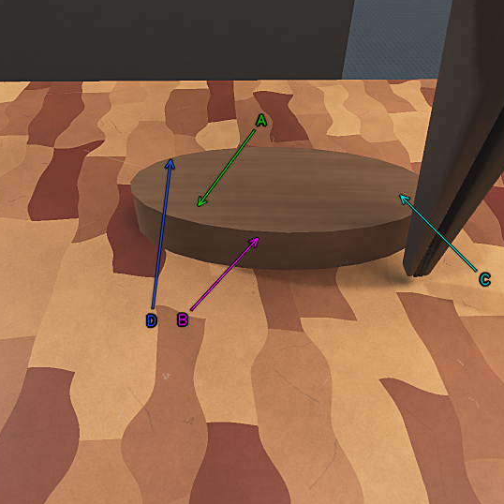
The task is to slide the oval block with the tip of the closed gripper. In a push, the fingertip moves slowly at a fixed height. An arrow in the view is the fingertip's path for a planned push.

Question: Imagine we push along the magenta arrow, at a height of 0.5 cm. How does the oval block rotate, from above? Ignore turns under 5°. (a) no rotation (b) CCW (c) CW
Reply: a
